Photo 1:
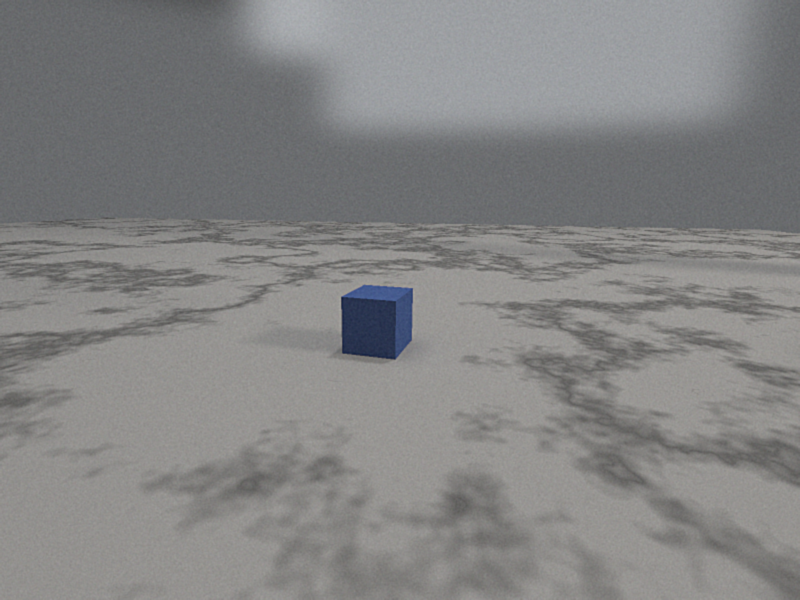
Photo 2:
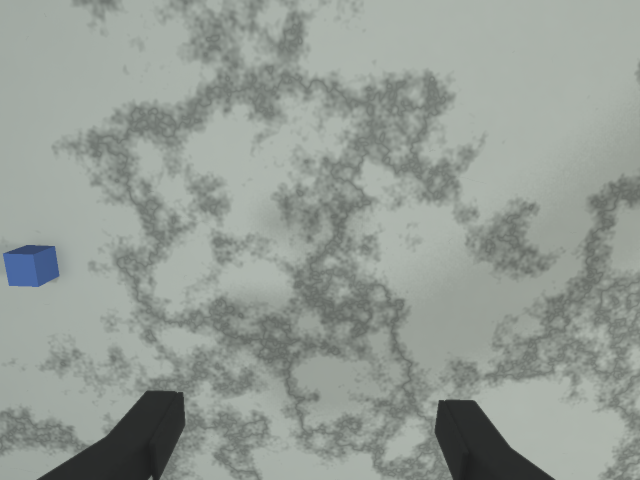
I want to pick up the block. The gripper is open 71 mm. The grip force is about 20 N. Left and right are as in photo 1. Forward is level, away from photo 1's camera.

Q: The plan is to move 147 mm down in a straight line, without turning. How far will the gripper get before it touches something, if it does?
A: All the way
